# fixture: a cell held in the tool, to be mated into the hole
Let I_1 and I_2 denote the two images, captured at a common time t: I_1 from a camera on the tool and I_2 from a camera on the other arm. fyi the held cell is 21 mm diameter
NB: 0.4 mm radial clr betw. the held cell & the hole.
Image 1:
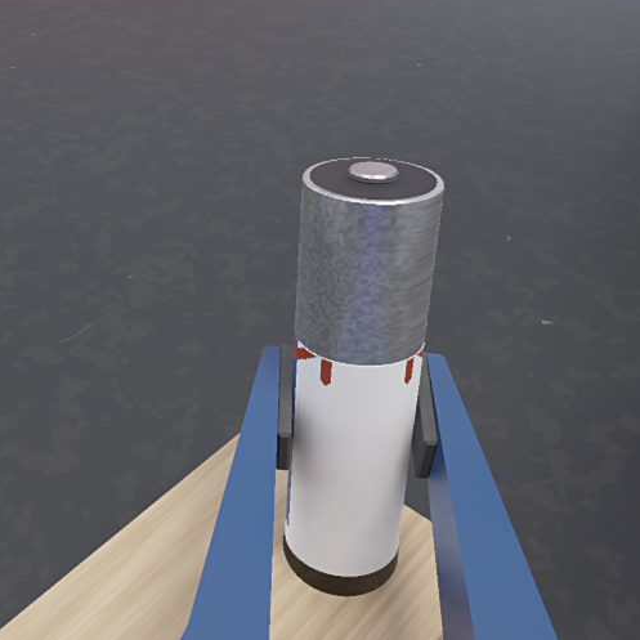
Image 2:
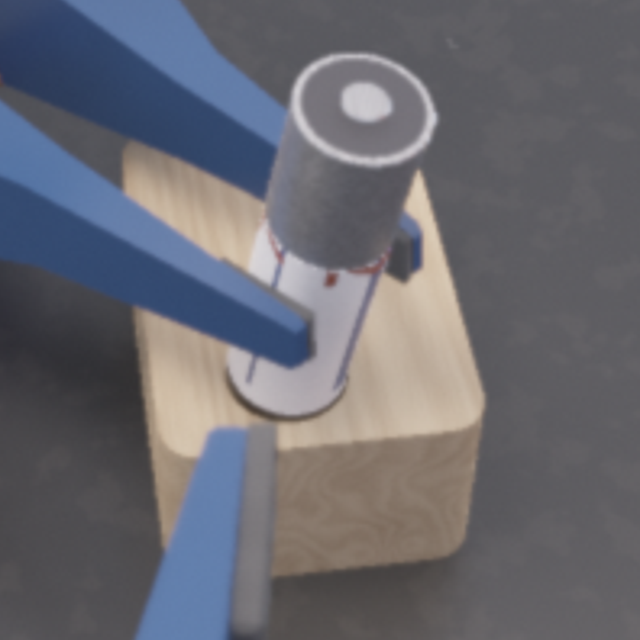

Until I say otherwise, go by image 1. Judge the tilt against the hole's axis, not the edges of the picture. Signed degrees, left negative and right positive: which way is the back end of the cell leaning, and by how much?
-2°
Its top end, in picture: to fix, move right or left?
right
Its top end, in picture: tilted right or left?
left
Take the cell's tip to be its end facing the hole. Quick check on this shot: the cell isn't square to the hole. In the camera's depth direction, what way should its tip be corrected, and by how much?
Away from the camera, 11°
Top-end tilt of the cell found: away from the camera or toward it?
The top end is tilted 11° away from the camera.
